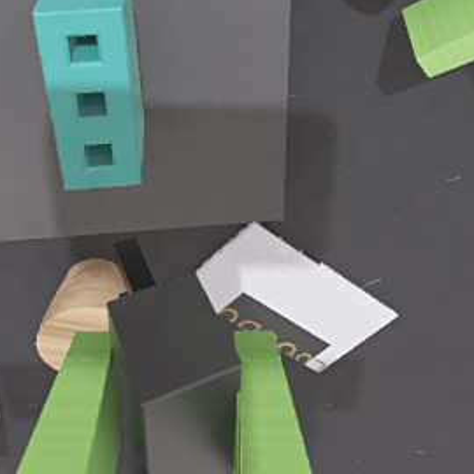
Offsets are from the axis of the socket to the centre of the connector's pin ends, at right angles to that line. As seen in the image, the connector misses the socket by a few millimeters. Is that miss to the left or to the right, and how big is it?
To the right, 10.3 mm
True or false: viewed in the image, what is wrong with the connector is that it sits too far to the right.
True
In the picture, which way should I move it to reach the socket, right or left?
left
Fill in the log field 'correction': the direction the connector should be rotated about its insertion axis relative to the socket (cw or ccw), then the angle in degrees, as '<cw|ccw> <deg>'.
ccw 2
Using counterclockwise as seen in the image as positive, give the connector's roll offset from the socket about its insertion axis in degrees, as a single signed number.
-2
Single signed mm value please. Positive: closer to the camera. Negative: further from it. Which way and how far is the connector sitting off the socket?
-20.8
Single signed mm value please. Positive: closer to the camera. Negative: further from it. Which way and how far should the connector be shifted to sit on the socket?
20.8
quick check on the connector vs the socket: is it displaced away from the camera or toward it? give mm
away from the camera, 20.8 mm
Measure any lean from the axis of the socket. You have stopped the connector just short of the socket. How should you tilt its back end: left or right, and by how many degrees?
Left, 20°
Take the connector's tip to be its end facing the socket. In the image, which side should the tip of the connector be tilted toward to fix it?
Right
